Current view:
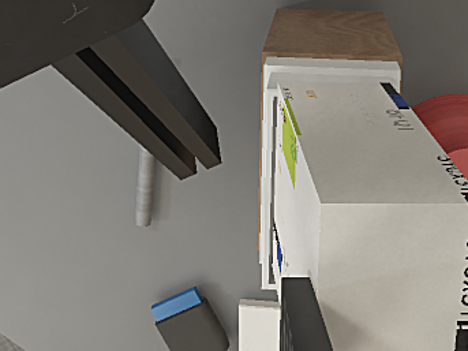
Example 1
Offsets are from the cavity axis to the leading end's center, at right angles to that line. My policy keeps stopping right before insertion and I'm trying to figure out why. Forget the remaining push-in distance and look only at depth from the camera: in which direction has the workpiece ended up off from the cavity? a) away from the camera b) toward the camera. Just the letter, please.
b
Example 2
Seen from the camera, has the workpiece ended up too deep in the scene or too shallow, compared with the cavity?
Too shallow
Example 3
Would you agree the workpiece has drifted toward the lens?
Yes
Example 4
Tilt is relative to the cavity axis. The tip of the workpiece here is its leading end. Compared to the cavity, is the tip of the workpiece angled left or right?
Left.
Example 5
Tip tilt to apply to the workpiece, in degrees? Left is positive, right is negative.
-9°
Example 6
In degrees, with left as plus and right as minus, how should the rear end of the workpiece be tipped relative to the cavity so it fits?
+9°
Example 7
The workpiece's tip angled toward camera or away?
toward
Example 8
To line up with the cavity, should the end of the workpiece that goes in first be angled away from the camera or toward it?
away
